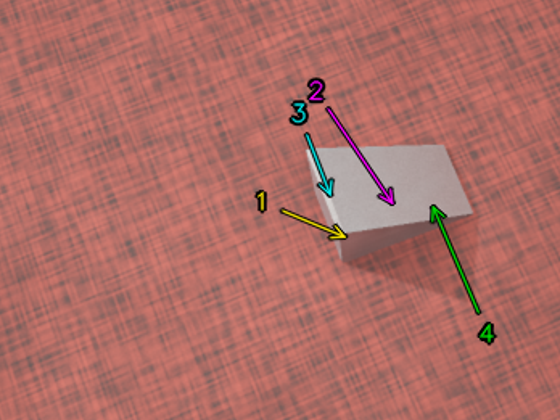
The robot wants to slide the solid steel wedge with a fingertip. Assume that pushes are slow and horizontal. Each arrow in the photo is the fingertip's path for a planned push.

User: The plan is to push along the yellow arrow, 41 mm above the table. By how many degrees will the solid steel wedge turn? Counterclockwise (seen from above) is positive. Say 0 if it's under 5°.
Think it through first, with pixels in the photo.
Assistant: The push goes from (282, 210) to (344, 236).
In the photo, it goes mostly right.
The center of mass is at (375, 199). Projected to the push's height, it's at (377, 179).
The push's line passes below the center of mass.
Pushing right, below the center of mass, turns it counterclockwise.
Answer: 24
